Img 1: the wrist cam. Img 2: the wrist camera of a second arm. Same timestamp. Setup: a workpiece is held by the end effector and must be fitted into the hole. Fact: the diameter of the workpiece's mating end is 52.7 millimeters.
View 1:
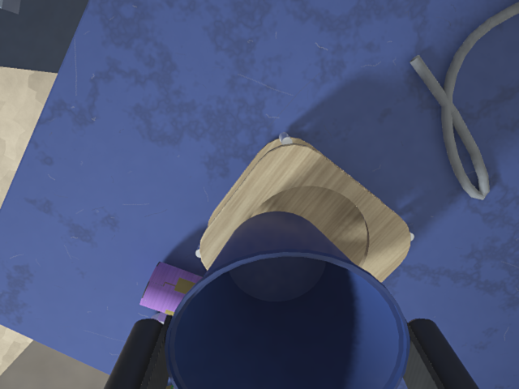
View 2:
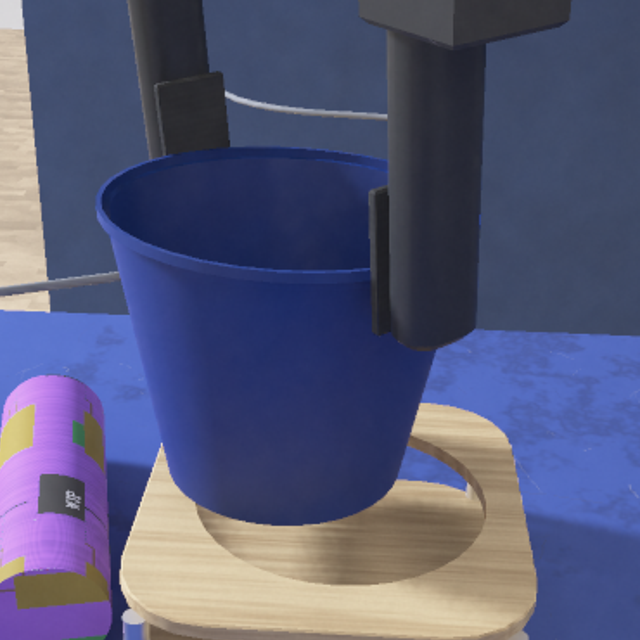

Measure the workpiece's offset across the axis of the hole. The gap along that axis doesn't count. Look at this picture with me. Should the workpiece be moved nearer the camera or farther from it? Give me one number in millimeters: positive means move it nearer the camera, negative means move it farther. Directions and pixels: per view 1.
+2 mm
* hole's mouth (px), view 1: (305, 246)
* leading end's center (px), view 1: (276, 259)
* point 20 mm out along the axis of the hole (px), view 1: (312, 267)
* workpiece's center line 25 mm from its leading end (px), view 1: (279, 289)
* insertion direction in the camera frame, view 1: [0.00, -0.31, 0.95]
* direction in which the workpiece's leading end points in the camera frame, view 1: [0.00, -0.31, 0.95]
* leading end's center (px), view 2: (284, 459)
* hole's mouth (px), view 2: (342, 494)
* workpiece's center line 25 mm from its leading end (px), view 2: (287, 362)
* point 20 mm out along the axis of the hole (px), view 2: (346, 417)
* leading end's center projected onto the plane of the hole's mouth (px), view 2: (284, 470)
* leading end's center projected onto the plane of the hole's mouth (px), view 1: (276, 256)
